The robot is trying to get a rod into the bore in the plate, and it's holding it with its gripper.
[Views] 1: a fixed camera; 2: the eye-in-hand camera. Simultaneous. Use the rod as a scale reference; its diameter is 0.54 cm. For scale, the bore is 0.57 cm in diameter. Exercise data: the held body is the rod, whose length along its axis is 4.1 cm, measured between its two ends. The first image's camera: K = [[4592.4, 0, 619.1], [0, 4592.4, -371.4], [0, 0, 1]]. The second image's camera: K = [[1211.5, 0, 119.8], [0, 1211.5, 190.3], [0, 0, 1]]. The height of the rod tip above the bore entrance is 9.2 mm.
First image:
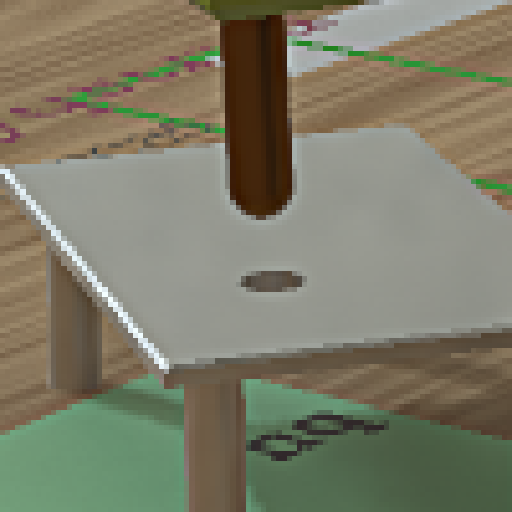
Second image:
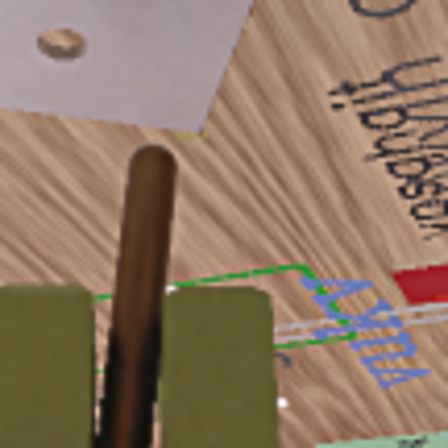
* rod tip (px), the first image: x=262, y=217
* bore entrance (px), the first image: x=272, y=281
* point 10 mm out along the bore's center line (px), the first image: x=270, y=168
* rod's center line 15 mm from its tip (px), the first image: x=253, y=40
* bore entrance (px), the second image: x=62, y=44
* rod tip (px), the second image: x=154, y=147
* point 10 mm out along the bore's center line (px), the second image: x=55, y=121
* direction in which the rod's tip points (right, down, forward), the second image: [0.10, -0.87, 0.49]
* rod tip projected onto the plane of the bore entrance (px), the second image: x=157, y=77
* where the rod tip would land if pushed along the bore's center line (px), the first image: x=265, y=325
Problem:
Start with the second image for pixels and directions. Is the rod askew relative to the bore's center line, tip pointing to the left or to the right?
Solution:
right
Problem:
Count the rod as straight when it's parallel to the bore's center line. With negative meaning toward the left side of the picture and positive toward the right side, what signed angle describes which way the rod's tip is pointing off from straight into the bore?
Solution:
+3°
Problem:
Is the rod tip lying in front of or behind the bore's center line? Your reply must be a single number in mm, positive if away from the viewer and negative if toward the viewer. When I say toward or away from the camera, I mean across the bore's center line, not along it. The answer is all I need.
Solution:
+5
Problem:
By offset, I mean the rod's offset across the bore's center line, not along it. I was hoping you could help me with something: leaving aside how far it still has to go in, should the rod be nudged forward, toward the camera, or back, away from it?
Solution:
forward
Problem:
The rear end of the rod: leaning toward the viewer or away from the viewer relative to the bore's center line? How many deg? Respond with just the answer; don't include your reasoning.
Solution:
away, 1°
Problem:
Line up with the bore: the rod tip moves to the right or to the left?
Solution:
left
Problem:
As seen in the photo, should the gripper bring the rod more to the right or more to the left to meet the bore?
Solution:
It should bring it more to the left.
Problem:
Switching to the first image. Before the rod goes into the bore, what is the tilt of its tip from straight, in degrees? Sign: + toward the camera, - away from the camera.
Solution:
+3°
